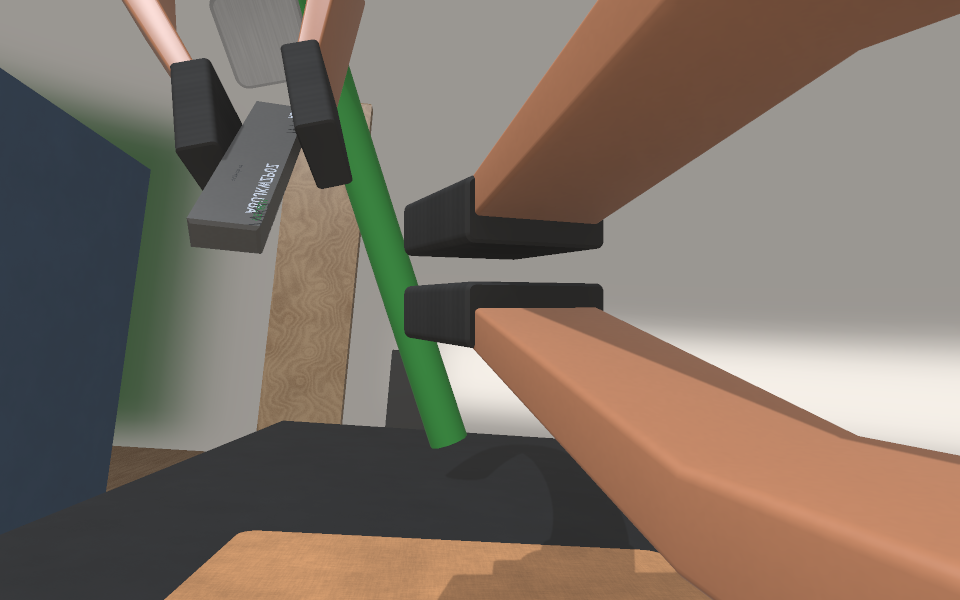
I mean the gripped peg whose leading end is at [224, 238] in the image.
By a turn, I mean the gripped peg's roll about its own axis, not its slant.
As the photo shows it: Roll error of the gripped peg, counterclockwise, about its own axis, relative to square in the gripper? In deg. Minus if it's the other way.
-16

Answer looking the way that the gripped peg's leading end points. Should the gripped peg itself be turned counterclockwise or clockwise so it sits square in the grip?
clockwise

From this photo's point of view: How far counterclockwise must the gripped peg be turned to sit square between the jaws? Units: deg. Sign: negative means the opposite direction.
16
